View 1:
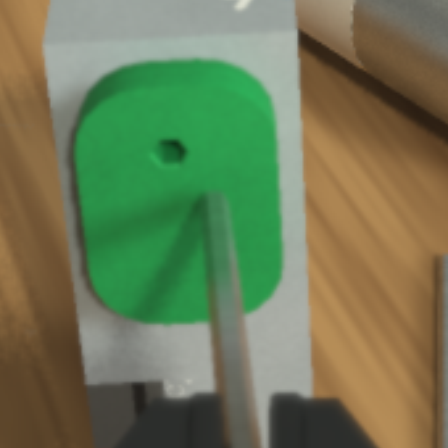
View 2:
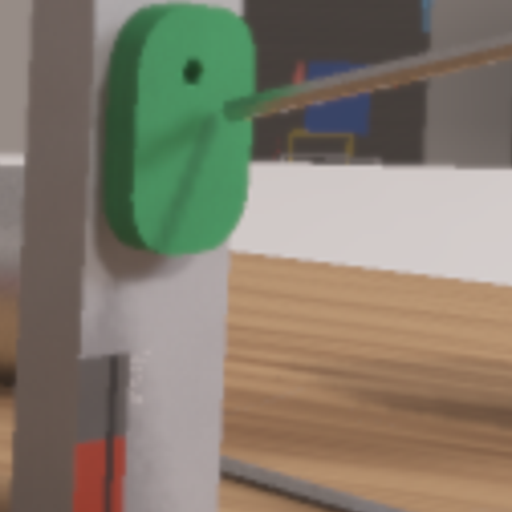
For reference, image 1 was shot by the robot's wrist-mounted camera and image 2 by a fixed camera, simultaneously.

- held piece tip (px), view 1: (214, 202)
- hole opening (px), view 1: (169, 153)
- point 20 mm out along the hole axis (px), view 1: (165, 280)
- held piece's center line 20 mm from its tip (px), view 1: (222, 278)
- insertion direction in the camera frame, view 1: [-0.02, -0.46, 0.89]
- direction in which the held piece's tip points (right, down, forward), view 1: [-0.06, -0.18, 0.98]
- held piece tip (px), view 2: (228, 111)
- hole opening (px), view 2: (193, 72)
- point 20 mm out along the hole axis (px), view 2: (316, 91)
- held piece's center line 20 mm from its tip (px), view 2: (355, 82)
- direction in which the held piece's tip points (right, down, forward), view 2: [-0.65, 0.22, 0.73]
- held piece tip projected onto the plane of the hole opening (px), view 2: (215, 109)
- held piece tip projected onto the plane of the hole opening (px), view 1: (214, 189)

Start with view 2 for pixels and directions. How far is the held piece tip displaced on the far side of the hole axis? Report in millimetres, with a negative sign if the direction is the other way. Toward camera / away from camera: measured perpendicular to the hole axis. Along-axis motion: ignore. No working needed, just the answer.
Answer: 5.1

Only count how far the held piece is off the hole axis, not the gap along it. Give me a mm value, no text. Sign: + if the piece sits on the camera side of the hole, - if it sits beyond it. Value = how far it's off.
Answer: -5.1

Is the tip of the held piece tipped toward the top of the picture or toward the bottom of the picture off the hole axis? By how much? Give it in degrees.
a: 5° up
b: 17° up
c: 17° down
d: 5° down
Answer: c

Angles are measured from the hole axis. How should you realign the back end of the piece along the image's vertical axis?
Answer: Tilt it down

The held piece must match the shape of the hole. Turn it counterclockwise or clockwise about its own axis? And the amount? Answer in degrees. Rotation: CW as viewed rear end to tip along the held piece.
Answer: 3° counterclockwise

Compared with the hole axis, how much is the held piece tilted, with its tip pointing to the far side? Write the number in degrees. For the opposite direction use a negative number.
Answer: 0

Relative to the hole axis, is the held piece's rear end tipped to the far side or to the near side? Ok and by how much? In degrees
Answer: 0°

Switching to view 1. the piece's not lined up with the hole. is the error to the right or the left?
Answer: to the right

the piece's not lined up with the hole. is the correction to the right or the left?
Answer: to the left
